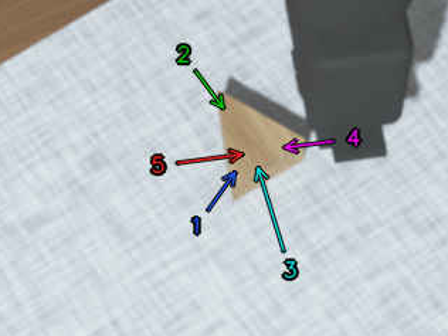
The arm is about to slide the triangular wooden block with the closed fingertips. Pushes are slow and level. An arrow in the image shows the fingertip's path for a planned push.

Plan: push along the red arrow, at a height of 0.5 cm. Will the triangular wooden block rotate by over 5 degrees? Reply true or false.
false
